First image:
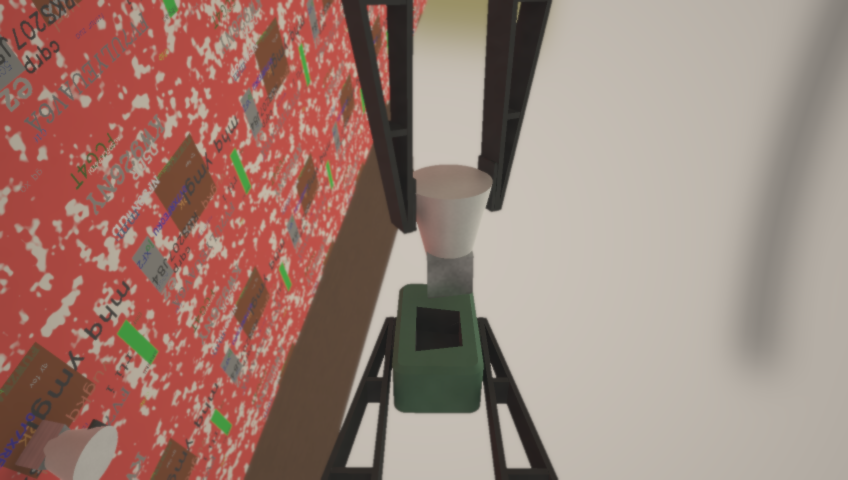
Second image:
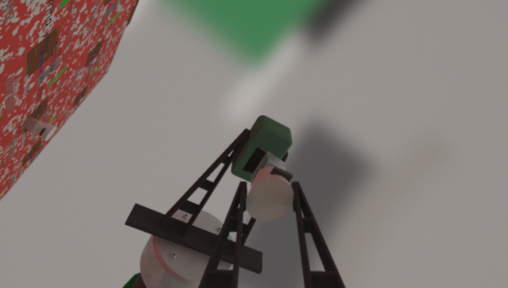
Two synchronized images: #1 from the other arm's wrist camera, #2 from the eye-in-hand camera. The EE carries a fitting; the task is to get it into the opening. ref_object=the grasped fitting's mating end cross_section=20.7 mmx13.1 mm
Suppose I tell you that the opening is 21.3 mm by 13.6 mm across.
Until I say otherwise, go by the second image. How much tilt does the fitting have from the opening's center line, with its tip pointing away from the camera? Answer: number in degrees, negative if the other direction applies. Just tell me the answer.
+3
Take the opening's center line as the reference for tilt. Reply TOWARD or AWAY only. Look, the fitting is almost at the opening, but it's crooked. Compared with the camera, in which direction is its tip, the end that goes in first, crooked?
AWAY
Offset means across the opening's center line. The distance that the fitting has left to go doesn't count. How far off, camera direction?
5.2 mm too close to the camera.
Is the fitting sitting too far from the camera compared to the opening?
No
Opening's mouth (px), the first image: (438, 327)
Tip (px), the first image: (448, 280)
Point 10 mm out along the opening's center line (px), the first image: (439, 300)
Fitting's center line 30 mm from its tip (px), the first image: (448, 186)
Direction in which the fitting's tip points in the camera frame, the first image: [0.02, 0.90, 0.43]
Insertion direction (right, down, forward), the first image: [0.00, 0.89, 0.47]
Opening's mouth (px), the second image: (258, 163)
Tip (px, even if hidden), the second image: (268, 167)
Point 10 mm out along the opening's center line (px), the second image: (258, 172)
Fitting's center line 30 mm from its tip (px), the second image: (269, 198)
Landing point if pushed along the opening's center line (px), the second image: (268, 156)
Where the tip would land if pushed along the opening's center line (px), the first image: (447, 312)
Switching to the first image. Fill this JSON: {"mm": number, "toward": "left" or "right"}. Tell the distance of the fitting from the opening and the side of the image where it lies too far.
{"mm": 2.7, "toward": "right"}
